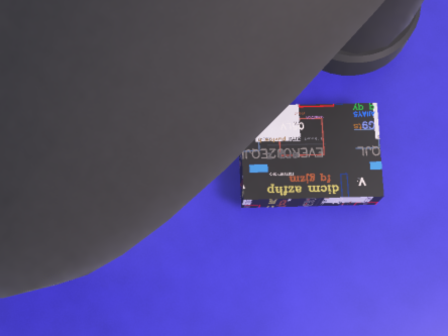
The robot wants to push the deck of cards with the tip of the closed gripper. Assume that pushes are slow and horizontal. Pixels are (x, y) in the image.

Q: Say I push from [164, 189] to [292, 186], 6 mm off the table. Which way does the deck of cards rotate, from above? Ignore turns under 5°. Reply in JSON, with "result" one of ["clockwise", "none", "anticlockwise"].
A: {"result": "anticlockwise"}

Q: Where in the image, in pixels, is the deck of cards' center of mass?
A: [308, 155]

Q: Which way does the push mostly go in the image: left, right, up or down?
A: right
